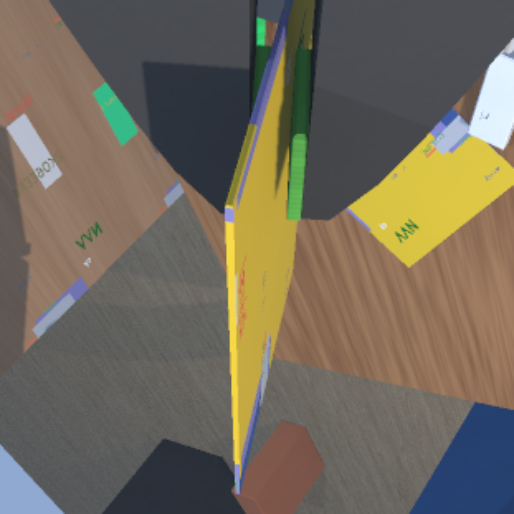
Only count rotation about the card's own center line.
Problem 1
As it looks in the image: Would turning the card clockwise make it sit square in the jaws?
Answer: no

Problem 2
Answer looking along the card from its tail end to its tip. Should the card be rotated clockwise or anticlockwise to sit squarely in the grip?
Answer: anticlockwise

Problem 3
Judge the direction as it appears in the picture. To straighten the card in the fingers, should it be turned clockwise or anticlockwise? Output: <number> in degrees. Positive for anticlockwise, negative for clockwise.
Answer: 9

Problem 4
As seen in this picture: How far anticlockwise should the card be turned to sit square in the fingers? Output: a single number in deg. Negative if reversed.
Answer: 9
